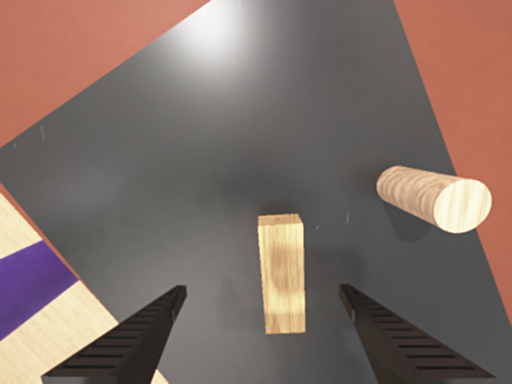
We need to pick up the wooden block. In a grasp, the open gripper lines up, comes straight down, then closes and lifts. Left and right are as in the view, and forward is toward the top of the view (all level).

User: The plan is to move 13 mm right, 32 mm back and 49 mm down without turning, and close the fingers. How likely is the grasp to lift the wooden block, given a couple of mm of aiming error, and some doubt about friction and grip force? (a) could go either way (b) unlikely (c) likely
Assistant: c

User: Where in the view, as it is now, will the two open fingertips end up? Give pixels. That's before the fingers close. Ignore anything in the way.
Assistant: [226, 284] and [329, 283]

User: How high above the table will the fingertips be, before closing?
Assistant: 14 mm
